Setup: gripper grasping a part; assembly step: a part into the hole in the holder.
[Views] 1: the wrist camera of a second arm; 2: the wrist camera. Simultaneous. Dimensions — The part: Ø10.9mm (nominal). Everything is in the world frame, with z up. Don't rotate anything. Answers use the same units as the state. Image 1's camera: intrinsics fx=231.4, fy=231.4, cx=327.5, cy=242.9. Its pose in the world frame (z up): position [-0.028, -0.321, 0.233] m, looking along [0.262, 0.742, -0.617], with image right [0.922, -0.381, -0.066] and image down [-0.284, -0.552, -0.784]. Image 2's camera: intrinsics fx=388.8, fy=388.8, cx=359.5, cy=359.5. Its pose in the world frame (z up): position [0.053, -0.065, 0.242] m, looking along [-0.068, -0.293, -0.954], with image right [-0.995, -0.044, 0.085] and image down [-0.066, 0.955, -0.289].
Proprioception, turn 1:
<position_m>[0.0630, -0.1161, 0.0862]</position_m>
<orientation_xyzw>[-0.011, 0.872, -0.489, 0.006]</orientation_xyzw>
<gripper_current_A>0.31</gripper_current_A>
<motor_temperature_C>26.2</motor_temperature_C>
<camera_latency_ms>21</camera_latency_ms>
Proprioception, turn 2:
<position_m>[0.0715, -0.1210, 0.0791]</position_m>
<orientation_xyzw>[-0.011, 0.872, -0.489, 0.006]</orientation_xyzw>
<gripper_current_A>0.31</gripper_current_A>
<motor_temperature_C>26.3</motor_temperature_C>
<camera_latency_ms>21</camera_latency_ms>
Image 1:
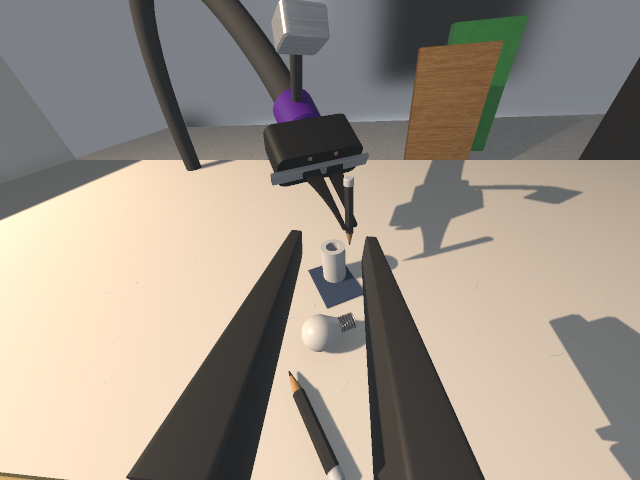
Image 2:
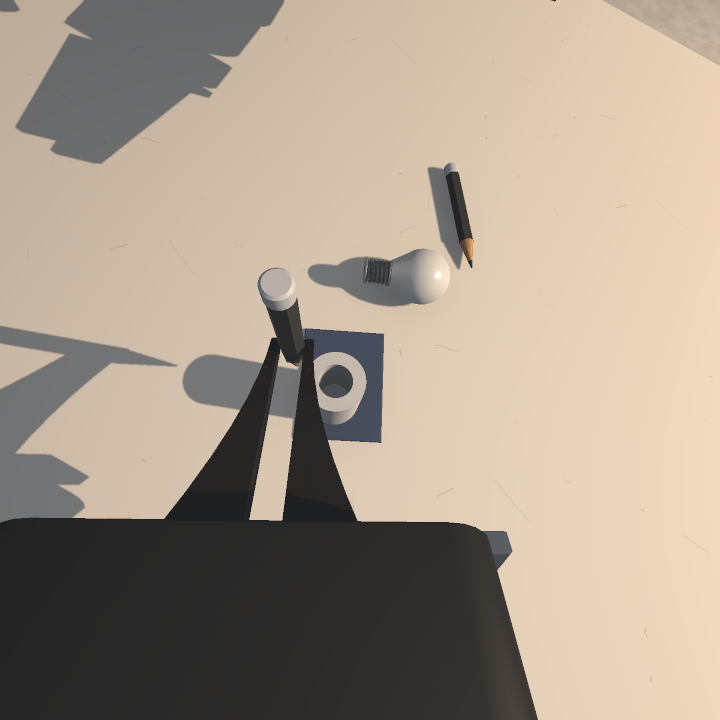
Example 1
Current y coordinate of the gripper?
-0.1210 m
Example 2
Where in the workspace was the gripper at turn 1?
[0.0630, -0.1161, 0.0862]
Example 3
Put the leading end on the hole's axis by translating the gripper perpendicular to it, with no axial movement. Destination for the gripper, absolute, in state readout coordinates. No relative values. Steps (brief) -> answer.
Now at [0.0715, -0.1210, 0.0791]
Move by [-0.0199, 0.0067, 0.0000]
x: 0.0715 - 0.0199 = 0.0516
y: -0.1210 + 0.0067 = -0.1143
z: 0.0791 + 0.0000 = 0.0791
=> [0.0516, -0.1143, 0.0791]
